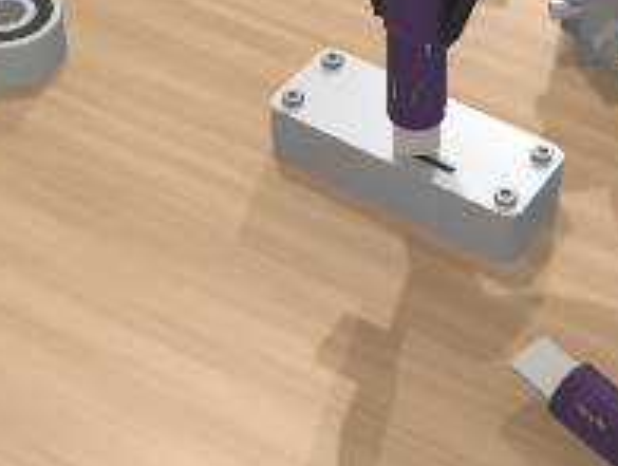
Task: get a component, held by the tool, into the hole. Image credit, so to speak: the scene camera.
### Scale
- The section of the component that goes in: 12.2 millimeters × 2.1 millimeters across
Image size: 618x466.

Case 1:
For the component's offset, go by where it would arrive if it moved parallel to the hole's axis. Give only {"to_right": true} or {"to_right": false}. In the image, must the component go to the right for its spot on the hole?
{"to_right": true}

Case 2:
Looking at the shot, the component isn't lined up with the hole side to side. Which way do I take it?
Right

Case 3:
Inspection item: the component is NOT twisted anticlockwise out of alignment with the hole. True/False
False

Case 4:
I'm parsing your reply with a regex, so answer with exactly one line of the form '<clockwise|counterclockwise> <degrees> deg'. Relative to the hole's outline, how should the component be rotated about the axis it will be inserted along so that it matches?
clockwise 31 deg

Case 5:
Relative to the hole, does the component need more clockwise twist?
Yes.

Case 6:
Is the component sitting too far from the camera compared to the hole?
Yes

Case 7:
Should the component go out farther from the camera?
No

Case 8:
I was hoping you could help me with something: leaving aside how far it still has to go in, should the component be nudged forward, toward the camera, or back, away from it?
forward

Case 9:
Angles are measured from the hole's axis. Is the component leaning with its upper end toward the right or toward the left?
Its upper end is leaning toward the left.

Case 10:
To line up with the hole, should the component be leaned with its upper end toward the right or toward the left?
Its upper end should be leaned toward the right.

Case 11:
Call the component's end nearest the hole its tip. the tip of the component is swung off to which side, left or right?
right
